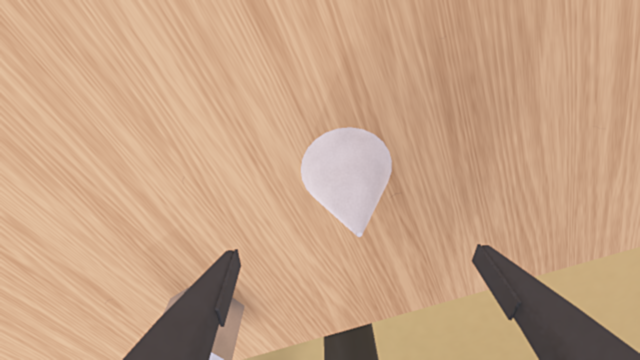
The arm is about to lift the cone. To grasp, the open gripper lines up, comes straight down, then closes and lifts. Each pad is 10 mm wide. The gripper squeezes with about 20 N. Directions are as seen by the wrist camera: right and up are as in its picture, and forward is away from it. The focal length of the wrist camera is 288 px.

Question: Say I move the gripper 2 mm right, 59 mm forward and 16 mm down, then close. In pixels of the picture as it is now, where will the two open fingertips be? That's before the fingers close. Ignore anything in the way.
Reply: [270, 257] and [427, 254]

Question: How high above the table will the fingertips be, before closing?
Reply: 46 mm

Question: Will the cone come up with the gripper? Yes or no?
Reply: No

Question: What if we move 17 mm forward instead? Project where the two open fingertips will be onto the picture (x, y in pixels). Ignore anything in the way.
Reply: [249, 247] and [454, 243]

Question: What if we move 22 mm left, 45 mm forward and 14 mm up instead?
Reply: [224, 211] and [394, 208]

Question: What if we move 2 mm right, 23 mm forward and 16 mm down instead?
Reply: [256, 277] and [453, 272]

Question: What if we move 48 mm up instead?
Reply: [239, 143] and [473, 139]

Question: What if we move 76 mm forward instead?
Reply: [270, 227] and [414, 224]

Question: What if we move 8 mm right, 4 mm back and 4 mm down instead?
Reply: [257, 268] and [498, 263]

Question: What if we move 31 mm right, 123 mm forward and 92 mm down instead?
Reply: [317, 327] and [433, 324]

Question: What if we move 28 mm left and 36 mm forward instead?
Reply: [206, 239] and [387, 236]
